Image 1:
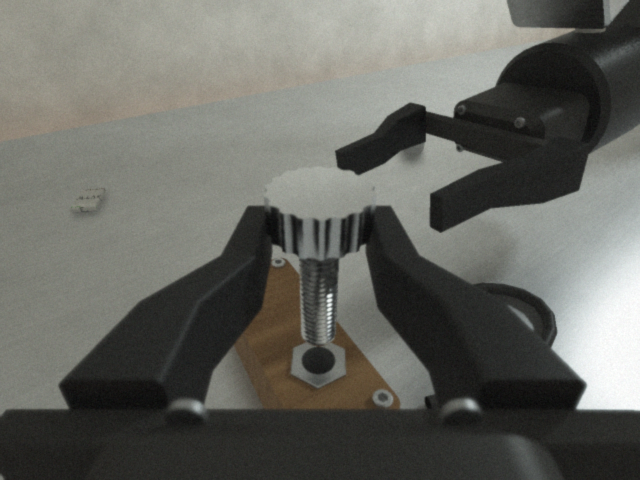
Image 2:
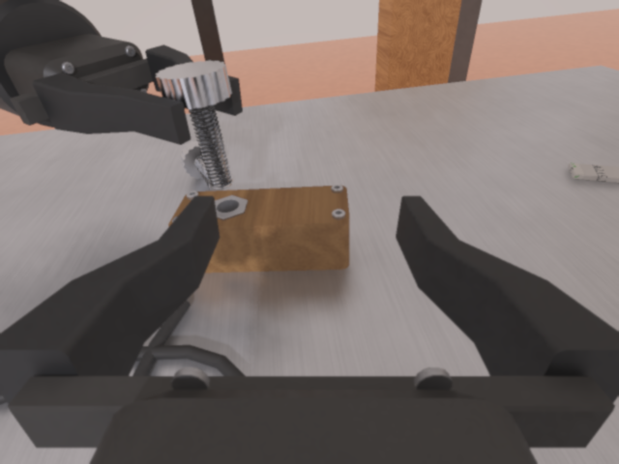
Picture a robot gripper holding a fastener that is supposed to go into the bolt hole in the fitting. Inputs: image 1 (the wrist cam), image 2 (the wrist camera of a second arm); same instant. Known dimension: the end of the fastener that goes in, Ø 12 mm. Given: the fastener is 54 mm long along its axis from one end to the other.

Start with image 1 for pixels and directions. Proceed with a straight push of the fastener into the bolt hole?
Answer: Yes. It's lined up and straight, so guide it straight in.
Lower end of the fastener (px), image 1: (318, 333)
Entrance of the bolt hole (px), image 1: (318, 360)
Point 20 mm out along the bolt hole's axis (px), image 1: (318, 321)
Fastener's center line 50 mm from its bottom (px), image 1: (319, 204)
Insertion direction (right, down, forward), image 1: [0.00, 0.81, 0.58]
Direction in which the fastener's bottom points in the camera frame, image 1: [0.00, 0.81, 0.59]
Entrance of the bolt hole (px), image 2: (227, 206)
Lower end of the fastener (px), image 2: (222, 183)
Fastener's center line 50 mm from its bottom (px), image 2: (193, 80)
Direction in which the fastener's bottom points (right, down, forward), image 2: [0.09, 0.78, 0.62]
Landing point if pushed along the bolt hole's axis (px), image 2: (228, 206)
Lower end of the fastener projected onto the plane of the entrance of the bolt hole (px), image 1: (318, 359)
